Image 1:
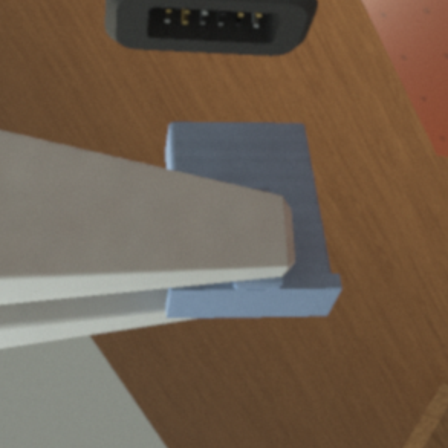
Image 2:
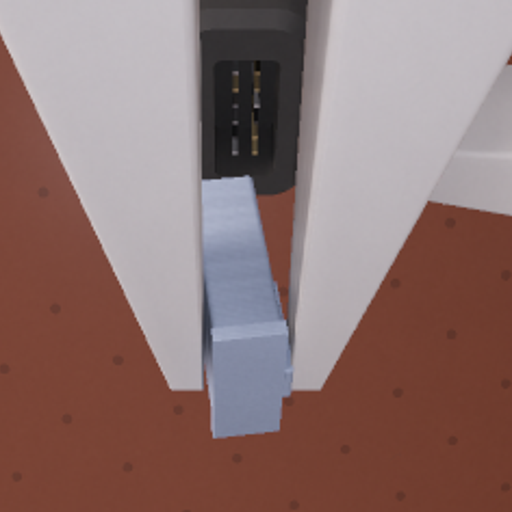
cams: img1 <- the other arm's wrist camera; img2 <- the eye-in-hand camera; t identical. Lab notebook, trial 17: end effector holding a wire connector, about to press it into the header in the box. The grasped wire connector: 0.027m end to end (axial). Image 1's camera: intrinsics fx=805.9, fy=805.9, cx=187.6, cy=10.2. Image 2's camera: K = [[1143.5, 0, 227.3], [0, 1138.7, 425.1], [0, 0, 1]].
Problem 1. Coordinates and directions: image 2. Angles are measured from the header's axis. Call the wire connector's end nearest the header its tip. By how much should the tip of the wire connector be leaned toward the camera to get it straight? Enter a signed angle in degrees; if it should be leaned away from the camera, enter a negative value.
-2°

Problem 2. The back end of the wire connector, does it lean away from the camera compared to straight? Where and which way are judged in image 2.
Yes

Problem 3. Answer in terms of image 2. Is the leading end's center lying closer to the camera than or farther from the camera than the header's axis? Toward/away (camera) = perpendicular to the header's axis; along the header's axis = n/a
farther

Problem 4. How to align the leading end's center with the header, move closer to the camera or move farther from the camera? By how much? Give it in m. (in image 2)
closer, 0.0033 m

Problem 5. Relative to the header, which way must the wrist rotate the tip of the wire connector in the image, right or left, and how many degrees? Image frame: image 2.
Right, 8 degrees

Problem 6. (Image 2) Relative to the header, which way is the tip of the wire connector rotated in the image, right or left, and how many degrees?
Left, 8 degrees

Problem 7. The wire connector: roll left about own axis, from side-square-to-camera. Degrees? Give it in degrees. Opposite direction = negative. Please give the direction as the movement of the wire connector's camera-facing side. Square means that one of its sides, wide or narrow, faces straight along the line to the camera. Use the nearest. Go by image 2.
-7

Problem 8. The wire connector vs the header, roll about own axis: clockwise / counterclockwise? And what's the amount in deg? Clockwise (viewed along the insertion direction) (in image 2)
0°

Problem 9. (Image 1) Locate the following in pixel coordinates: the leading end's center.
[234, 136]

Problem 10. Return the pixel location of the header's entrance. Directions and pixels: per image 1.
[213, 26]

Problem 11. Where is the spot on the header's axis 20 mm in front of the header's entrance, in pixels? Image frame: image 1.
[215, 136]

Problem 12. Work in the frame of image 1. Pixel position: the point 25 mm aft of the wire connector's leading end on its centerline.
[251, 292]

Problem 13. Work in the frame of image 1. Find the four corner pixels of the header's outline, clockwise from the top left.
[149, 6], [283, 13], [272, 44], [146, 37]

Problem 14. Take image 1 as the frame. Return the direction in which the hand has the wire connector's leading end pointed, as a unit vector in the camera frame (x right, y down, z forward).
[-0.05, -0.74, 0.68]

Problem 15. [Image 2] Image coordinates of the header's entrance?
[245, 121]

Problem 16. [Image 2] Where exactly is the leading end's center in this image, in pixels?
[220, 230]

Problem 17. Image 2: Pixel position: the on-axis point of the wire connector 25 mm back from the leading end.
[246, 379]

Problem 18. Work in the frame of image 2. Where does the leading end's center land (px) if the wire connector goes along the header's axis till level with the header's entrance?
[220, 139]

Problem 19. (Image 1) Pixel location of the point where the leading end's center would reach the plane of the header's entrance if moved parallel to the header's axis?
[230, 39]
